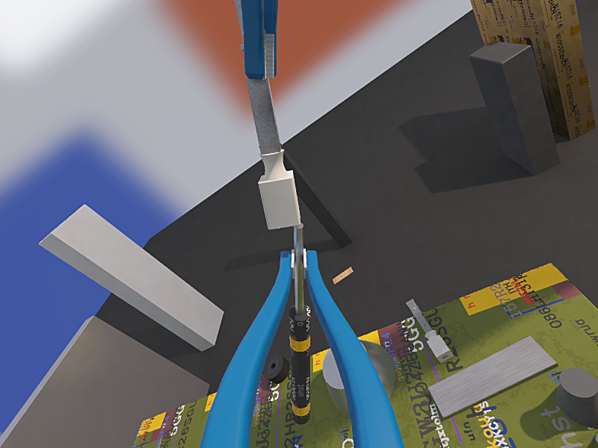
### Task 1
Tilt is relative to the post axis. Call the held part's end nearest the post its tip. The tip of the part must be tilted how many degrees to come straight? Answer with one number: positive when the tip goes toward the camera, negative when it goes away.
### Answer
-4.5°
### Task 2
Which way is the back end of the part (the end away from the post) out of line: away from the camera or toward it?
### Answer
Away from the camera
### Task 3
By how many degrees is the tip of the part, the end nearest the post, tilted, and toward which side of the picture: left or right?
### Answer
8.3° to the right
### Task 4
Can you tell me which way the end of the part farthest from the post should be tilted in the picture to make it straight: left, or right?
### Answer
Right
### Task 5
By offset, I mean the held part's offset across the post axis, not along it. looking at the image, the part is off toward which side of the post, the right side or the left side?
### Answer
the left side
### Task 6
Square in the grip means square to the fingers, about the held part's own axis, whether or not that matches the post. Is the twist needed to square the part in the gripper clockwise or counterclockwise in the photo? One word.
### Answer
clockwise
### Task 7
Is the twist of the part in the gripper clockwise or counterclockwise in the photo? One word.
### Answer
counterclockwise
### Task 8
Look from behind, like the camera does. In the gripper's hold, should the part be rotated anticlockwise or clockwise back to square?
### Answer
It should be rotated clockwise by 11.4 degrees.
